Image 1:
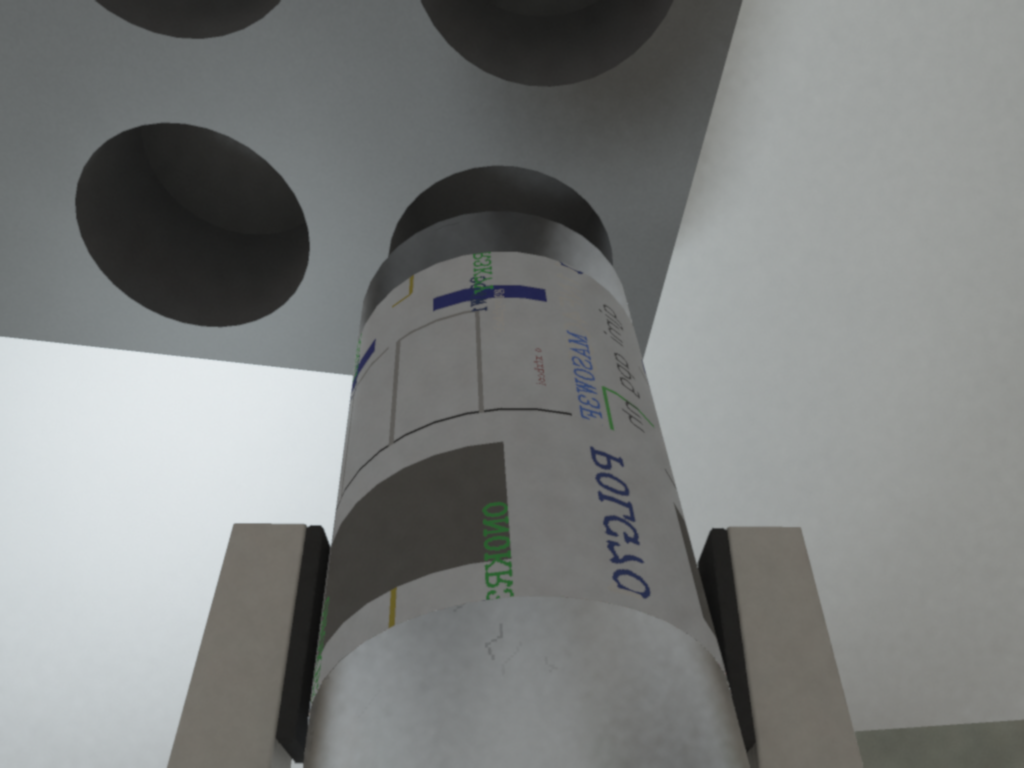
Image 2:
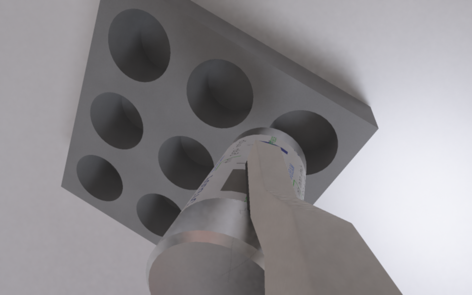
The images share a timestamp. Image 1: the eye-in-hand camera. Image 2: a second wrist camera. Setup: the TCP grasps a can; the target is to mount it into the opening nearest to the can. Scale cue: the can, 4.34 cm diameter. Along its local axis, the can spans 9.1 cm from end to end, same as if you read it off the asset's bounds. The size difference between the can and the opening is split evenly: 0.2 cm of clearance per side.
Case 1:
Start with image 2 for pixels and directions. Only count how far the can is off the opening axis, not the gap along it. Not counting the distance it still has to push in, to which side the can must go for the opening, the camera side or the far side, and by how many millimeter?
To the far side, 2.2 mm.

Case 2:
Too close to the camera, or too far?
Too close.

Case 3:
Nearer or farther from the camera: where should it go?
farther

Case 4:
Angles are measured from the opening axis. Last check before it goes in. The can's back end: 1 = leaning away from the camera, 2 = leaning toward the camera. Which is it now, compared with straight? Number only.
2

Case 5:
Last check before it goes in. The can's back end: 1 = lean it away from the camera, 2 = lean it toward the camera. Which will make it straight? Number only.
1

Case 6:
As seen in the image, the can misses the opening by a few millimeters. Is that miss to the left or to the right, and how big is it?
To the left, 16.1 mm

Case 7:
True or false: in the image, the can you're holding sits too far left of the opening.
True
